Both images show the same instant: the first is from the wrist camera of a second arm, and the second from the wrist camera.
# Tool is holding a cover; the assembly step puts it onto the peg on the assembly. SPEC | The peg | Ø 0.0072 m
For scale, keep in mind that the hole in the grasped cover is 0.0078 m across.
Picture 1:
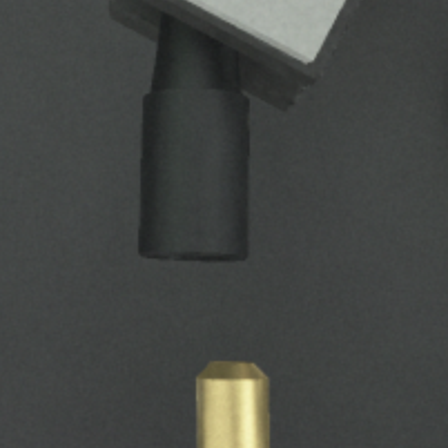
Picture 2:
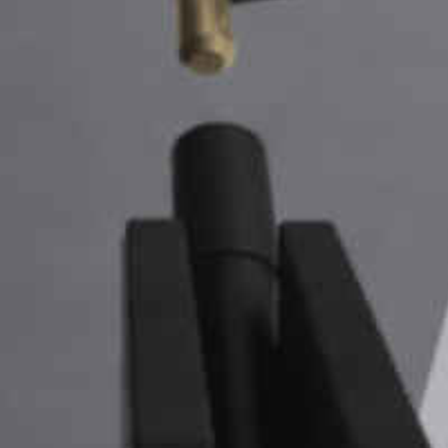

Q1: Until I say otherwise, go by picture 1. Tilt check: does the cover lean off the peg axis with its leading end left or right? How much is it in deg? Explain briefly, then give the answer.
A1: Leading end at (192, 258)
20 mm back along its center line: (196, 69)
If it were straight, that would be at (189, 68)
The difference has a component of 6.6 px right
At about 9.32 px/mm, that's 6.6 / 9.32 = 0.7 mm
Its rear end leans asin(0.7 / 20) = 2° that way, so its leading end points left
Final answer: 2° left
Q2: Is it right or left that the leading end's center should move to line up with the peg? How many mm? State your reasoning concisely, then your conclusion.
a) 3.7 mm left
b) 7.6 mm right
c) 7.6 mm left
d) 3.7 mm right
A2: Leading end at (192, 258), peg at (231, 362)
Gap along the axis ≈ 10.4 mm
Pushed straight on, it lands at (194, 362)
Its miss has a component of 37.0 px left
Scale that way ≈ 9.92 px/mm
Offset = 37.0 / 9.92 = 3.7 mm
Final answer: d
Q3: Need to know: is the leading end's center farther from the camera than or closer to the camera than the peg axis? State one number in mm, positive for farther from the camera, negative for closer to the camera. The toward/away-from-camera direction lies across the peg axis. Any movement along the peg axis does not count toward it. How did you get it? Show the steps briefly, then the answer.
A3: Picture 1: leading end at (192, 258), peg at (231, 362)
Picture 2: leading end at (218, 154), peg at (207, 63)
Let g be the gap along the axis, d the offset away from picture 1's camera, and s the offset to the right in picture 1
s ≈ -3.7 mm
In picture 1 it looks 10.3 mm out along the axis: 1.0 g + 0.06 d = 10.3
In picture 2 it looks 0.3 mm across the axis (right is positive): -0.98 d + 0.2 s = 0.3
Solving: g = 10.4 mm, d = -1.1 mm
Final answer: -1.1
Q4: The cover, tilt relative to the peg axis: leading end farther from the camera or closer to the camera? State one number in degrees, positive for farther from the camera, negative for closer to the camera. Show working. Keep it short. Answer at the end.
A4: If it were straight, the cover would be seen about 92° from end-on
It's seen about 93° from end-on
Its rear end leans 93 - 92 = 1° farther from the camera, so its leading end points closer to the camera
Final answer: -1
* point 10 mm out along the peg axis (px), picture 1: (229, 262)
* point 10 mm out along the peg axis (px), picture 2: (213, 129)
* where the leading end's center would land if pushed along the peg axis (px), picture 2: (211, 84)
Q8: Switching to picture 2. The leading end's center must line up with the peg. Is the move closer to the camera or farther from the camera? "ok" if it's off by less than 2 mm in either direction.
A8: closer
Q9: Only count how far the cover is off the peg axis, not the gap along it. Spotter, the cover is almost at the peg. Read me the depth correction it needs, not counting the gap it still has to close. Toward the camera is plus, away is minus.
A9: +3.9 mm
